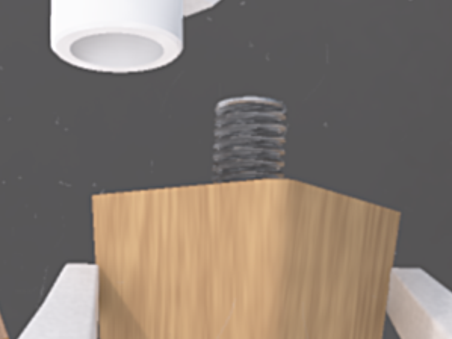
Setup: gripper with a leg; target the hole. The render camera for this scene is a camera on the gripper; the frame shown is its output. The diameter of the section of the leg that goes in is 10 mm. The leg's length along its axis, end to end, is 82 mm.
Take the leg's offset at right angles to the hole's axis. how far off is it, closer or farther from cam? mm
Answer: farther, 18 mm
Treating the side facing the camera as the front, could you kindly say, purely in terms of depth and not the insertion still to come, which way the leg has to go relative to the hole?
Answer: Toward the front
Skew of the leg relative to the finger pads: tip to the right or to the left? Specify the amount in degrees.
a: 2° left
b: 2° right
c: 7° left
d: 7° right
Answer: b
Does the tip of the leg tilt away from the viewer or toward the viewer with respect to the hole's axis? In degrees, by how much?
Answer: Away, 1°
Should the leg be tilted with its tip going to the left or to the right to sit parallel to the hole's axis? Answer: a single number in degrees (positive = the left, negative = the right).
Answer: 2
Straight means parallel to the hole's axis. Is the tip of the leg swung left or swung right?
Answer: It's swung right.
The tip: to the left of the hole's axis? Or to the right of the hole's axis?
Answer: Right
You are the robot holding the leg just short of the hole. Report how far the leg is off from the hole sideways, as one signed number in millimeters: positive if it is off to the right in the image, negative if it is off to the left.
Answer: +16 mm
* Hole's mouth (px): [116, 51]
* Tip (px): [250, 106]
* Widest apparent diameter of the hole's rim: 95 px
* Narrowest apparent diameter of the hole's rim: 34 px
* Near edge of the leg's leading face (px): [254, 95]
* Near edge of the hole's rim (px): [111, 32]
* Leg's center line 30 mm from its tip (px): [240, 325]
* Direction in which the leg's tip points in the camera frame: [0.05, -1.00, 0.04]
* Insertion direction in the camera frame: [0.01, -1.00, 0.04]
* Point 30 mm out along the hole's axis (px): [113, 321]
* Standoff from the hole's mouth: 1 mm
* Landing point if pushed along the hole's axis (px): [250, 96]
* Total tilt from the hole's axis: 3°
